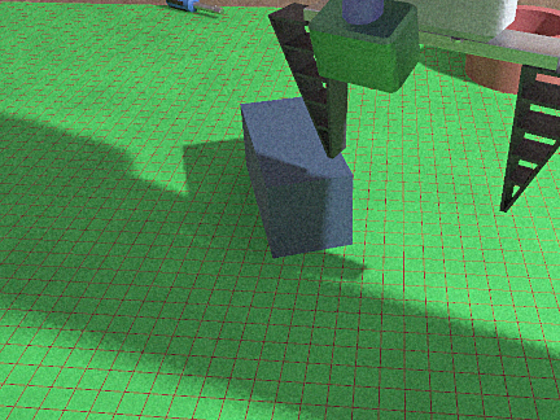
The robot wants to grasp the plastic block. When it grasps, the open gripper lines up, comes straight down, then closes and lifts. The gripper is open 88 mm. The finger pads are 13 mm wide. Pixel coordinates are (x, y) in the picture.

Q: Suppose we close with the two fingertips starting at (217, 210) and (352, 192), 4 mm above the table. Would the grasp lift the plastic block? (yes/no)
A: yes
